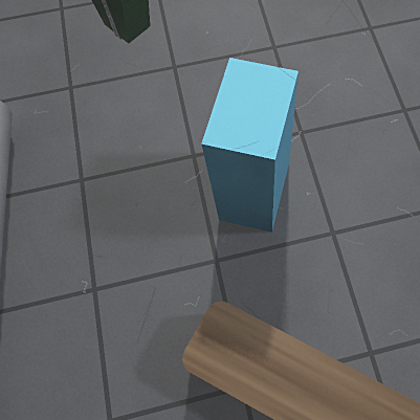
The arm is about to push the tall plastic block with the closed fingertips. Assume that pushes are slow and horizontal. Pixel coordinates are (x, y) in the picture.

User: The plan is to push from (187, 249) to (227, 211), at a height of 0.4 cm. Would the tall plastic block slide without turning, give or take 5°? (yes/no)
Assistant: yes
